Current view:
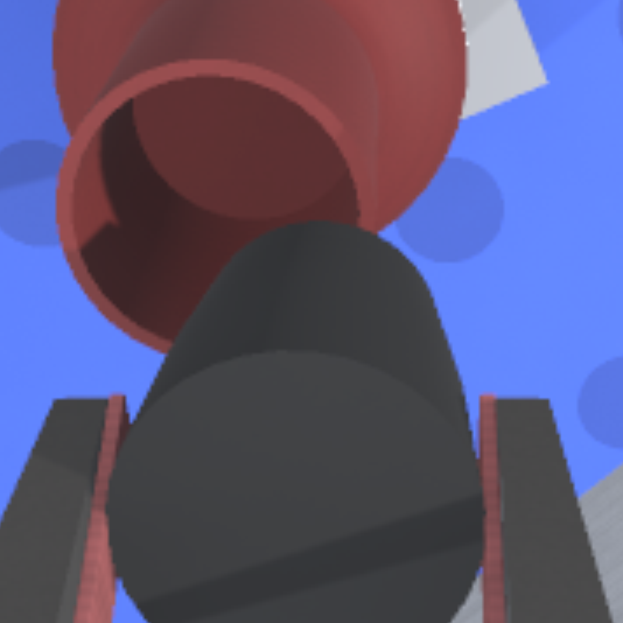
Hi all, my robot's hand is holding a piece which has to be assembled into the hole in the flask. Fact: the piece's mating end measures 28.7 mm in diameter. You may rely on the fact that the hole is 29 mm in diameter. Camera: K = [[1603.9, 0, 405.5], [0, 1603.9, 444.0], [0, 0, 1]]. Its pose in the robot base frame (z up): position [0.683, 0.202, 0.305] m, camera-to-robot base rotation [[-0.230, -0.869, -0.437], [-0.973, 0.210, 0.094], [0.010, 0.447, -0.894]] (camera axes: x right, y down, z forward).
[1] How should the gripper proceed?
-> Shift the piece 12.7 mm left and 10.0 mm closer to the camera. Then push it straight in.

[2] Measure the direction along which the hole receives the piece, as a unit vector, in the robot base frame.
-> [0.00, 0.00, -1.00]

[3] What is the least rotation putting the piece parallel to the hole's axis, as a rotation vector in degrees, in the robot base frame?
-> [0, -2, 0]

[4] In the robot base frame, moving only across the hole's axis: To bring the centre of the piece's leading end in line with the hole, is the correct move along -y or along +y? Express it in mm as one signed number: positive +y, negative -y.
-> 7.2
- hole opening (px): (216, 218)
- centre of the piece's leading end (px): (321, 334)
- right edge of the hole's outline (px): (356, 246)
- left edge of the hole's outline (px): (72, 190)
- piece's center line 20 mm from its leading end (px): (311, 412)
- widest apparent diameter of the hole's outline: 291 px
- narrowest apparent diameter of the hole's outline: 270 px
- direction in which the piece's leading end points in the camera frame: [0.00, -0.42, 0.91]
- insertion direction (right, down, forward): [-0.01, -0.45, 0.89]
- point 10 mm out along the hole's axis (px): (206, 252)
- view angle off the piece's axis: 21°
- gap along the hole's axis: 0.5 mm
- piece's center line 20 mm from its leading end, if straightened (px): (313, 418)
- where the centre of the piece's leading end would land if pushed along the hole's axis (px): (321, 333)
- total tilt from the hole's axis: 2°
